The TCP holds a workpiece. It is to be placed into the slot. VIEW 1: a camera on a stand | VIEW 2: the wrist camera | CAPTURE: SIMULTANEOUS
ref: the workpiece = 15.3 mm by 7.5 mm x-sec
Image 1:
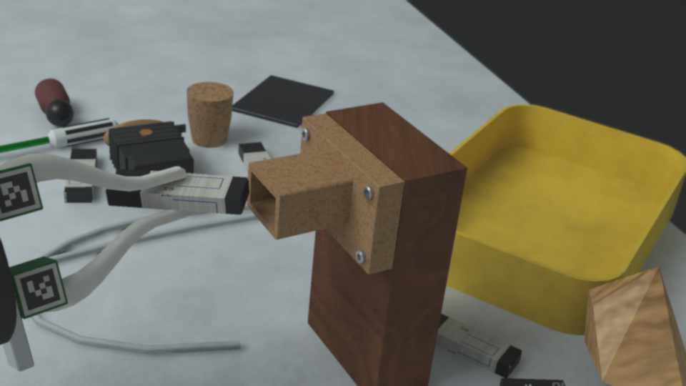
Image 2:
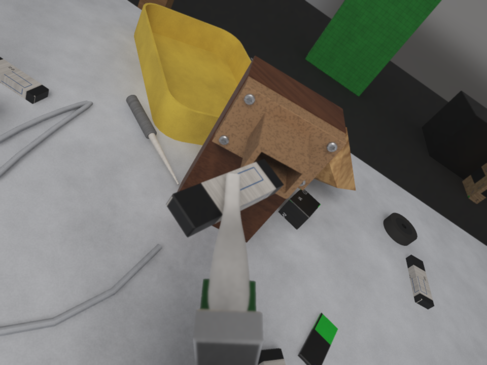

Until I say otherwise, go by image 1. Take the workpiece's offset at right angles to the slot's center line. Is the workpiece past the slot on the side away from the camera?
Yes

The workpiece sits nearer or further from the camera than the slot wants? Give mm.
Further, 0.9 mm.

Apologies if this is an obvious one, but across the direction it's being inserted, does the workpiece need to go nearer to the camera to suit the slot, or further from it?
nearer

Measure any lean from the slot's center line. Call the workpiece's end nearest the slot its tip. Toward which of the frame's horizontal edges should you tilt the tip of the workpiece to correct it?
Toward the top edge

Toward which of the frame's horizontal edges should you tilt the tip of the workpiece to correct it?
Toward the top edge

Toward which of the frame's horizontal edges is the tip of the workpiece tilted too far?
Toward the bottom edge

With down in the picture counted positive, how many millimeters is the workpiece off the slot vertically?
-3.2 mm

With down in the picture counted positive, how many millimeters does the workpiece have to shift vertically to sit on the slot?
3.2 mm

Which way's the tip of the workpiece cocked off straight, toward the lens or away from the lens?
Toward

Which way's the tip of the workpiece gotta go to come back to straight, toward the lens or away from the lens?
Away

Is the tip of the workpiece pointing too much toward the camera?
Yes
